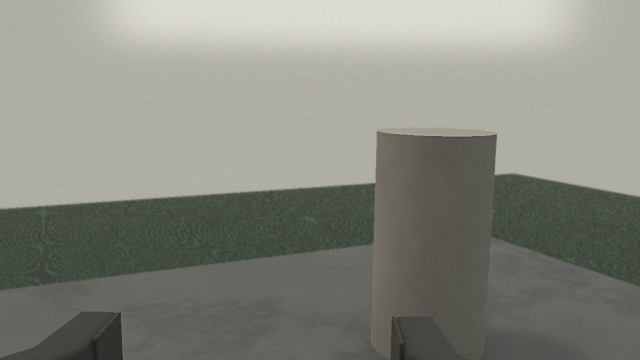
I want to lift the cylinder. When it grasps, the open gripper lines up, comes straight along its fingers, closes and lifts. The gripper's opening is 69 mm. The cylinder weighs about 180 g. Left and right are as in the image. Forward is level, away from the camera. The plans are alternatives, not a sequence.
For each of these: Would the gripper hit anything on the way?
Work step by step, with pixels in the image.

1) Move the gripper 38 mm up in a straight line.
Path of the gripper's tip: (256, 352) to (255, 206)
Height above the table: 47 mm to 85 mm
Nothing is in the way.
Answer: No.

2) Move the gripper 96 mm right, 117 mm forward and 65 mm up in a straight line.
Path of the gripper's tip: (256, 352) to (501, 95)
Height above the table: 47 mm to 112 mm
After 136 mm, a finger hits the cylinder at (388, 147).
Answer: Yes.
